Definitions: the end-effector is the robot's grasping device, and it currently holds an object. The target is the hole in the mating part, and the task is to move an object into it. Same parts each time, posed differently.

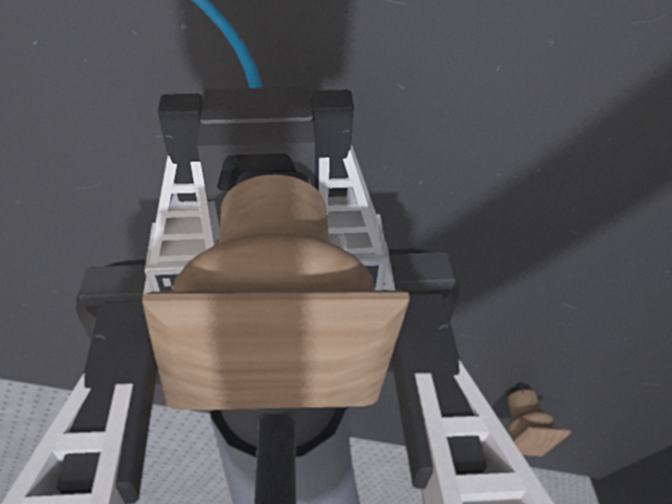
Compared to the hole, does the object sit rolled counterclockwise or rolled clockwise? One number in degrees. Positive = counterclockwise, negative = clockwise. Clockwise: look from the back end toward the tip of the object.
-4
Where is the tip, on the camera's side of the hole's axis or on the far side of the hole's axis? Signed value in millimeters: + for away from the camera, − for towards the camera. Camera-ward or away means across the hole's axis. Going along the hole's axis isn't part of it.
-4.0
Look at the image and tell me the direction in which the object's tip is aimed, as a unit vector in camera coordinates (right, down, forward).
[-0.06, -0.72, 0.69]

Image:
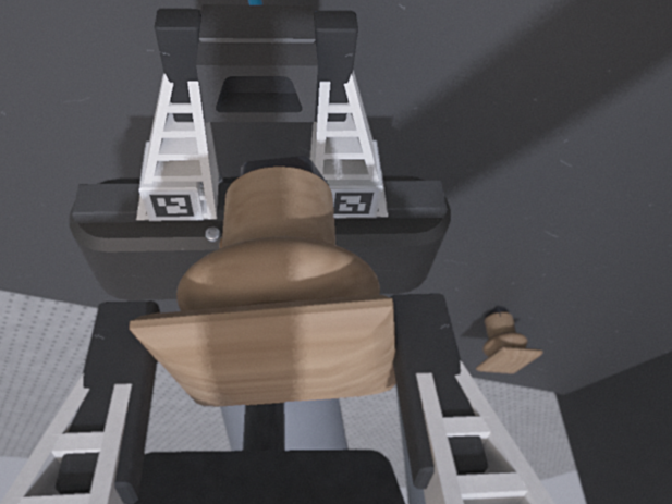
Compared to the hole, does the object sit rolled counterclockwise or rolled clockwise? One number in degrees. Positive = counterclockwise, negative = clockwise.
+10
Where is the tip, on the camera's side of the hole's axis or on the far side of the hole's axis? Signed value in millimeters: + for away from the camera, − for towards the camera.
+3.1
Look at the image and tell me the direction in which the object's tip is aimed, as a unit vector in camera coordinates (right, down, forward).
[-0.03, -0.81, 0.59]

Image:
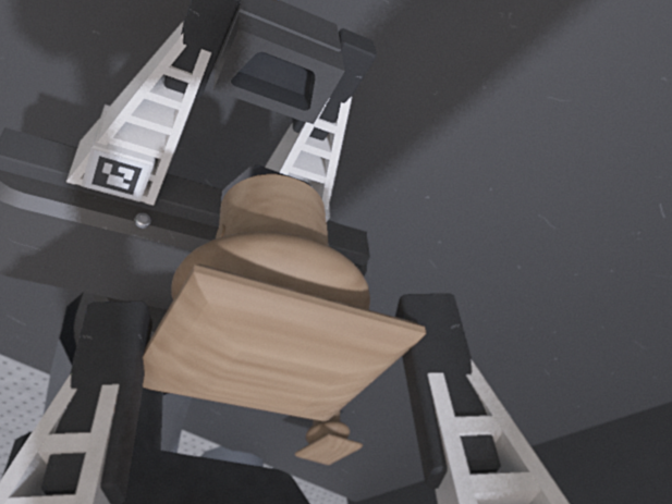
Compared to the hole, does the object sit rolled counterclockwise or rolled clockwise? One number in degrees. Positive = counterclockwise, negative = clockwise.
-2
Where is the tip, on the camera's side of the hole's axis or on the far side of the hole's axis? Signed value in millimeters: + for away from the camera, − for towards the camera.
+11.4
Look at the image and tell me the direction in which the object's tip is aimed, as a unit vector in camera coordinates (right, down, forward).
[-0.06, -0.72, 0.70]

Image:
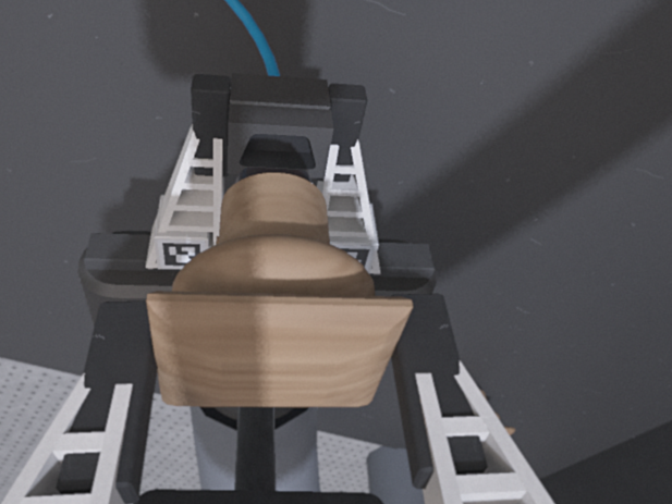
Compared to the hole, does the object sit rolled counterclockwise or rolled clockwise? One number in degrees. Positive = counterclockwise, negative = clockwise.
0
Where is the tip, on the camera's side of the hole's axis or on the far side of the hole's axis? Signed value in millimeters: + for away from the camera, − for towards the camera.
-11.1
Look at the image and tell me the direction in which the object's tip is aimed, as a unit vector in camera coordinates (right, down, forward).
[-0.06, -0.74, 0.67]
